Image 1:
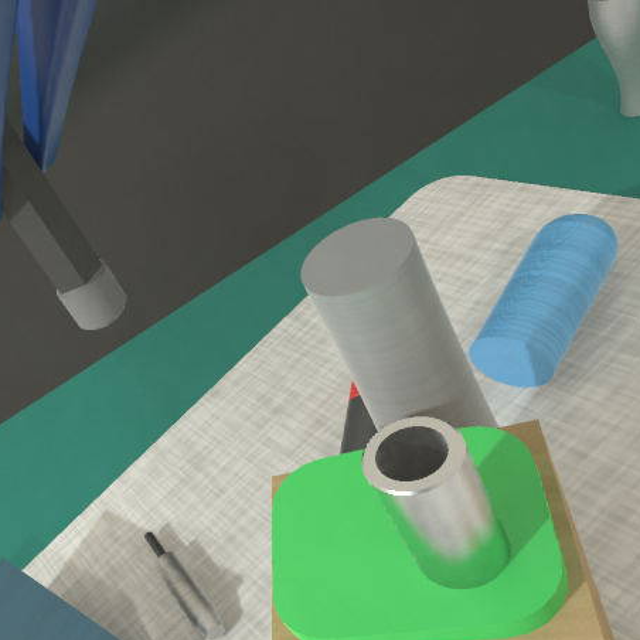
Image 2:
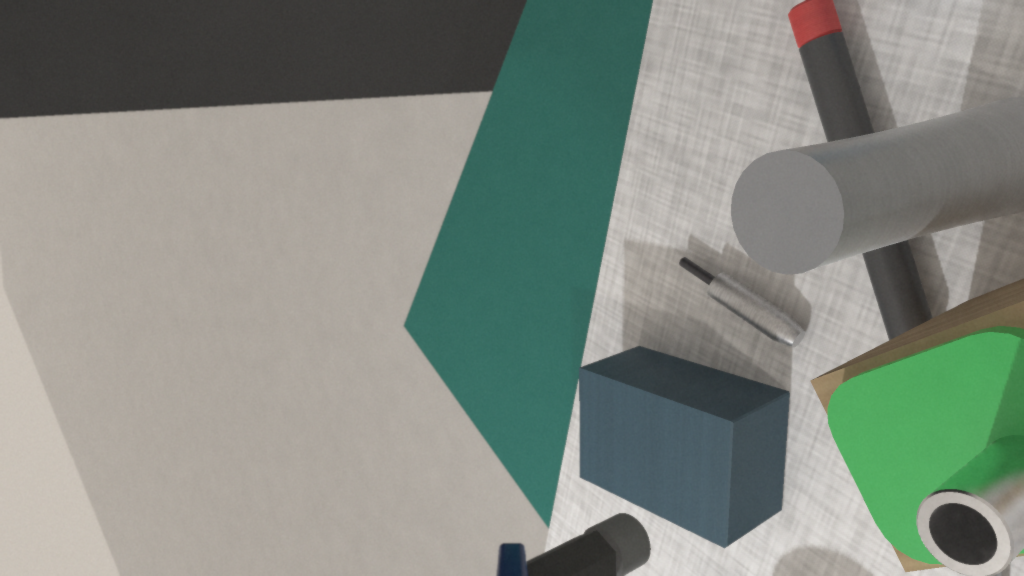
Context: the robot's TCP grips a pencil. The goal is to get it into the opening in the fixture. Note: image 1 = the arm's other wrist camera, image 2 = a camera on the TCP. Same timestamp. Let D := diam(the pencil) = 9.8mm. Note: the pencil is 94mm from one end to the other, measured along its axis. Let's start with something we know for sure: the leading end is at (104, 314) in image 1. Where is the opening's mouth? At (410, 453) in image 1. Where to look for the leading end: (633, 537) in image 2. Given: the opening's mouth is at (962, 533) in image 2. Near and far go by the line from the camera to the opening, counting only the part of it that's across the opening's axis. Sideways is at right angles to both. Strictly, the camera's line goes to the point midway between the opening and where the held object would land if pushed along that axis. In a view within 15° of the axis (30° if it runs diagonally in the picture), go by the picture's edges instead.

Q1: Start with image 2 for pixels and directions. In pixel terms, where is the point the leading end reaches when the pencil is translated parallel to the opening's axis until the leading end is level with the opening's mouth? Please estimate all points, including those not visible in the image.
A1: (735, 477)
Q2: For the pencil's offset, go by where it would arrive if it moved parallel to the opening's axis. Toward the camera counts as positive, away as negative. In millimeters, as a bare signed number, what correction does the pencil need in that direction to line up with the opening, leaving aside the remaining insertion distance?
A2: 31.9
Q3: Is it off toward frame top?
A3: Yes
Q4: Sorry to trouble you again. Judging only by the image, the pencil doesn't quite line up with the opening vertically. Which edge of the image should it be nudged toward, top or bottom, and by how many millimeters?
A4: Bottom, 29.8 mm
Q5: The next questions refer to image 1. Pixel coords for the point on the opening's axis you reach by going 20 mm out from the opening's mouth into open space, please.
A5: (367, 370)
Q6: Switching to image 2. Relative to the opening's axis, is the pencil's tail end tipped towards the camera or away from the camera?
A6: Towards
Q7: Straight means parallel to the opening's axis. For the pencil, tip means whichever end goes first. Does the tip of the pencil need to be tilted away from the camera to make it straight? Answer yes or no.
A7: no
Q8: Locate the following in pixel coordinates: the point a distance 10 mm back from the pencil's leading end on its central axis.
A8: (595, 557)
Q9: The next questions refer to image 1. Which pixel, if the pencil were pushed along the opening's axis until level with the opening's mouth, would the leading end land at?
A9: (188, 424)
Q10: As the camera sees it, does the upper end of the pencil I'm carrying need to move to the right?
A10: No
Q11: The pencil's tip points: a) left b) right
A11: a
